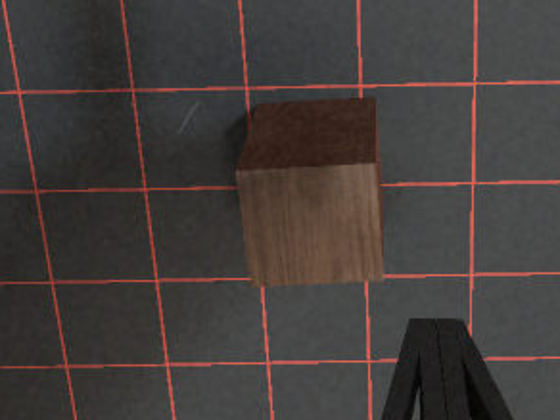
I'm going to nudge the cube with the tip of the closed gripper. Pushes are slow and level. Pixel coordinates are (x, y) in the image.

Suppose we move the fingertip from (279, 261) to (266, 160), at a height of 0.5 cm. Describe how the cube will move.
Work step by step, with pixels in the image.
In the image, it goes mostly up.
The center of mass is at (317, 186). Projected to the push's height, it's at (320, 160).
The push's line passes left of the center of mass.
Pushing up, left of the center of mass, turns it clockwise.
Answer: It slides, and turns clockwise by about 30° (seen from above).
